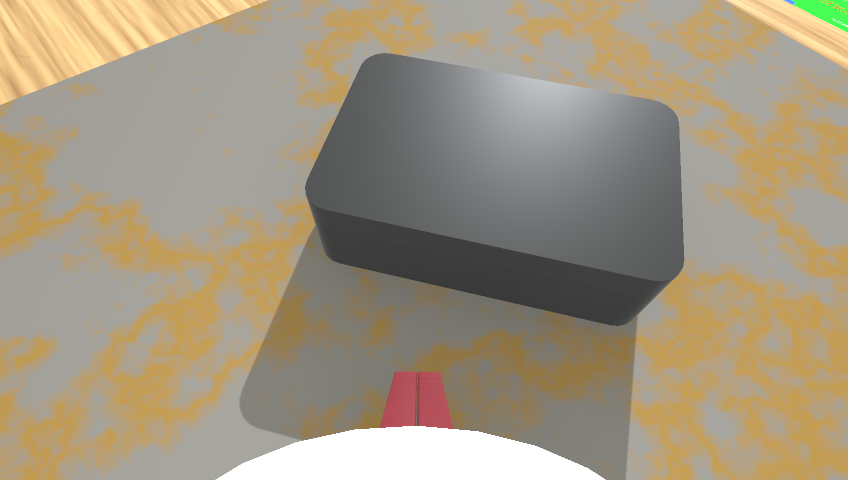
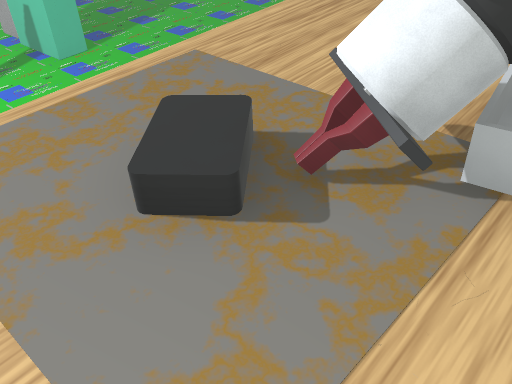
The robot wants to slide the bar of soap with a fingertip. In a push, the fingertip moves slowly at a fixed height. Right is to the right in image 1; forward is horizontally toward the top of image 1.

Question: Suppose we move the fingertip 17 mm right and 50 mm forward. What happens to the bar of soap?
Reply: It slides along with almost no turn.

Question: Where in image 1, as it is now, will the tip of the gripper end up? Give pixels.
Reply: (479, 217)

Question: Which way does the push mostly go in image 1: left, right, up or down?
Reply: up

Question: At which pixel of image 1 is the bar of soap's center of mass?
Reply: (494, 181)

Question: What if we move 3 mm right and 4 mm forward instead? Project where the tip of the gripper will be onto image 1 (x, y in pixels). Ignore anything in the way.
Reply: (428, 376)

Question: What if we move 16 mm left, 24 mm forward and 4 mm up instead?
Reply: (353, 294)
